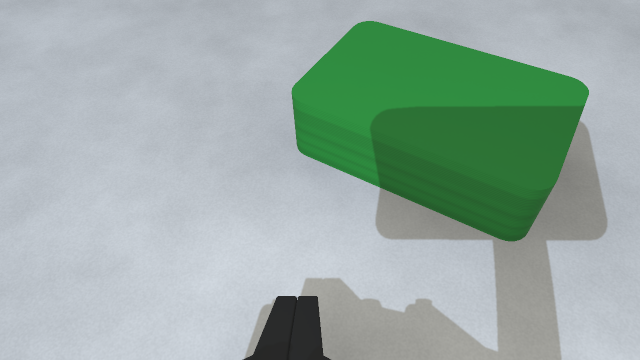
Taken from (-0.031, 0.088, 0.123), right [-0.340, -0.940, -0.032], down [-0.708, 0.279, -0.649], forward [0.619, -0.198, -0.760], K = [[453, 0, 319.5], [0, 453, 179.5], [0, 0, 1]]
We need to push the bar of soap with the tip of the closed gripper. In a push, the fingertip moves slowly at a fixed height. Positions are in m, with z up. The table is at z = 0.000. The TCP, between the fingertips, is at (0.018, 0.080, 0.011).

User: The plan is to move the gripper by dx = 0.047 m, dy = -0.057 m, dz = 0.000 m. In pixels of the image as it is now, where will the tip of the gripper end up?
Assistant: (413, 143)

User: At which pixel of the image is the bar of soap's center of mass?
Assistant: (431, 117)

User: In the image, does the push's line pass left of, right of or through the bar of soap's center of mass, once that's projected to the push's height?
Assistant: Through it

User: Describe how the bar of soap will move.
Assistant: It slides along with almost no turn.

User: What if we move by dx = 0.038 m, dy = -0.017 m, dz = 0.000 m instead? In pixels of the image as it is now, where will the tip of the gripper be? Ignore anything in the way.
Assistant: (310, 195)
